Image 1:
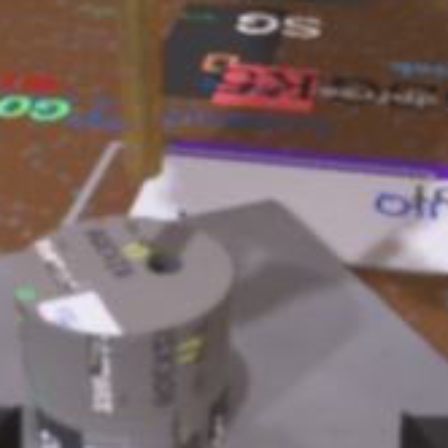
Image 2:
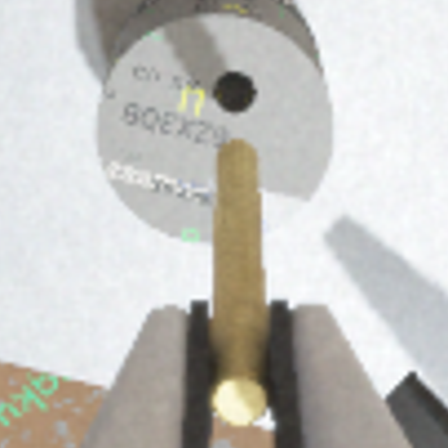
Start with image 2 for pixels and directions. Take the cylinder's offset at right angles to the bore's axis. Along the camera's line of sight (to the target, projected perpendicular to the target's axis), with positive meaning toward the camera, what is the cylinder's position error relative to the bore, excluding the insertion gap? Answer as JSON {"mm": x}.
{"mm": -4}
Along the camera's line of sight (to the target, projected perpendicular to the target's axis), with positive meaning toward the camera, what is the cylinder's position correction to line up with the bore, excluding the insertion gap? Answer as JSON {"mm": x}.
{"mm": 4}
